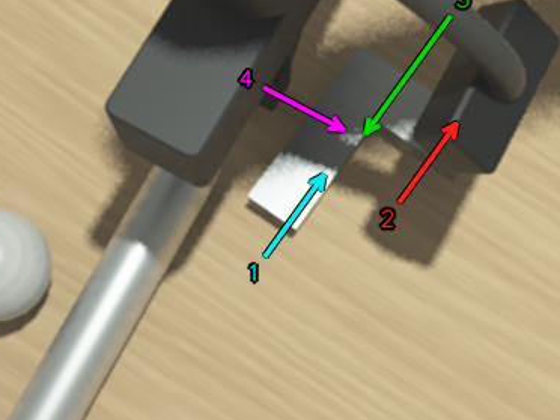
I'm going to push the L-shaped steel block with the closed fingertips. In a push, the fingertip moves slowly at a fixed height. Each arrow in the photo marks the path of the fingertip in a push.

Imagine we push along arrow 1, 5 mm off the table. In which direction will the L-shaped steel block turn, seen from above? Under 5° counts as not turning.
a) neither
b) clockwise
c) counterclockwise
a
